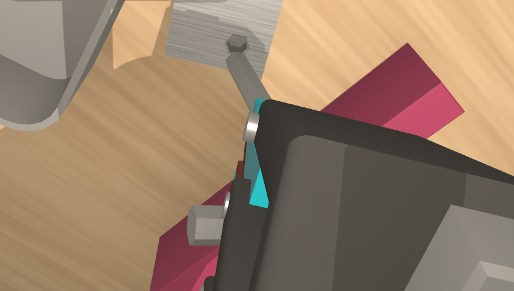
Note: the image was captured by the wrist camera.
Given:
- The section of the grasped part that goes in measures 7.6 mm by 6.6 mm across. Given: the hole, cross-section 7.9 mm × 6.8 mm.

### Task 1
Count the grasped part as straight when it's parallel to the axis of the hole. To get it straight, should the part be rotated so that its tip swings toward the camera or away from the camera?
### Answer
Away from the camera

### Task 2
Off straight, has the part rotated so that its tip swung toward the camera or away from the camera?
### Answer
Toward the camera

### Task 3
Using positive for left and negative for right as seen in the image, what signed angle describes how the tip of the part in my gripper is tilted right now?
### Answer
13°

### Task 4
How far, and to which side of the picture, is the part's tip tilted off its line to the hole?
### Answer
13° to the left

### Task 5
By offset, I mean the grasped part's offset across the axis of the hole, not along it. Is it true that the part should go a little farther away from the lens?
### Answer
Yes

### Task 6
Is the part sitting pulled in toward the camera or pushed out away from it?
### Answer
Pulled in toward the camera, 2.6 mm.

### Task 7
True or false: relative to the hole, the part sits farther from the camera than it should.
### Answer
False
